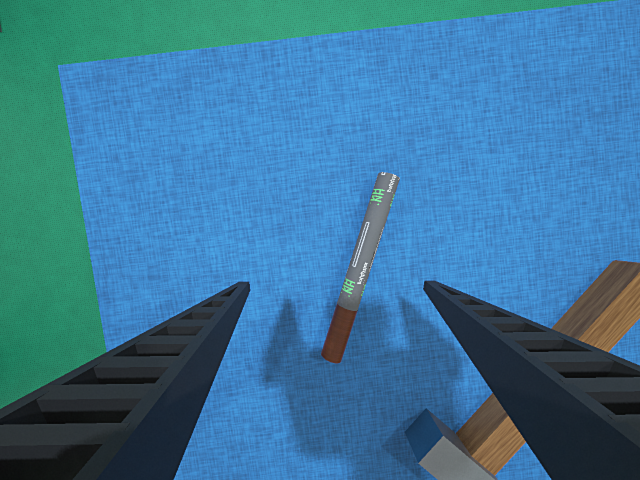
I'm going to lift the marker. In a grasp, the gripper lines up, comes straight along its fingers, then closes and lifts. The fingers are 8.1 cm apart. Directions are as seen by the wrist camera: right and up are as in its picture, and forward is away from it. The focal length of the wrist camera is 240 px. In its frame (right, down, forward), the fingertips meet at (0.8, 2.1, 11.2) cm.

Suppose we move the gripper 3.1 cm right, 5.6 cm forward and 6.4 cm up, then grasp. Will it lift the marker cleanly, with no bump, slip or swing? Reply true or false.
false

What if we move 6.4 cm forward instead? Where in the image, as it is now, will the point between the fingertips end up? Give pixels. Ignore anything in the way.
(331, 268)

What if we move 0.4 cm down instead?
(337, 293)

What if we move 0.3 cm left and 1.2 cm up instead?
(330, 258)

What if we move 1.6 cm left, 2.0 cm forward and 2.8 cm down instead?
(305, 329)

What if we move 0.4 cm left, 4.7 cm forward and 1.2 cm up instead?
(325, 253)

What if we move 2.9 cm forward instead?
(333, 276)

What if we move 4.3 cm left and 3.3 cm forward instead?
(262, 275)

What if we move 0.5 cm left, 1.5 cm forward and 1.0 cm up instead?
(325, 261)
